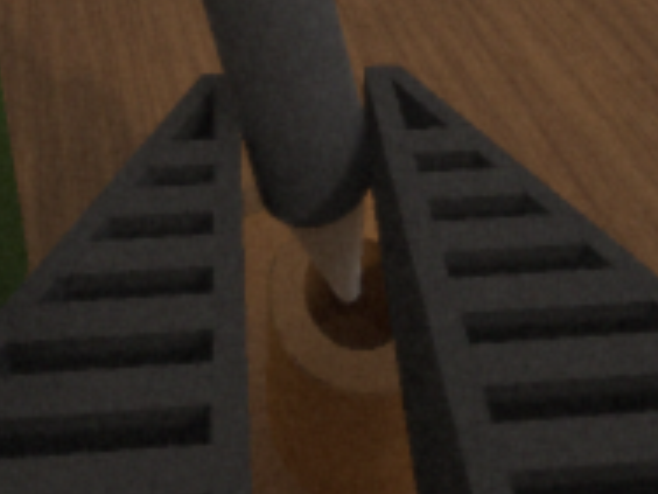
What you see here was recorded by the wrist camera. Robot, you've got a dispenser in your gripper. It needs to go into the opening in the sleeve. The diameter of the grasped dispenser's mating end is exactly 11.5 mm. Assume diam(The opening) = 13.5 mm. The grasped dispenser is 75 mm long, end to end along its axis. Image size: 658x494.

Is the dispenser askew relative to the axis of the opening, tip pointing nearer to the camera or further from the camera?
nearer
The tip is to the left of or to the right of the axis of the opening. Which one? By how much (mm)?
left, 1.0 mm
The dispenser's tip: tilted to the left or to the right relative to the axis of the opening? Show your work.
Tip at (348, 292)
30 mm back along its center line: (291, 82)
If it were straight, that would be at (360, 105)
The difference has a component of 71.4 px to the left
At about 9.42 px/mm, that's 71.4 / 9.42 = 7.6 mm
Its top leans asin(7.6 / 30) = 15° that way, so its tip points to the right
=> right
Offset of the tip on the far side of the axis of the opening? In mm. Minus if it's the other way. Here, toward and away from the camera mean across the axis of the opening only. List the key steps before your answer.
Tip at (348, 292), opening at (357, 289)
Gap along the axis ≈ 6.1 mm
Pushed straight in, it lands at (346, 325)
Its miss has a component of 37.4 px nearer to the camera
Scale that way ≈ 8.82 px/mm
Offset = 37.4 / 8.82 = 4.2 mm
=> -4.2
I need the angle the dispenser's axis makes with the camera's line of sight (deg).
39 degrees
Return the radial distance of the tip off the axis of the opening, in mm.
4.4 mm
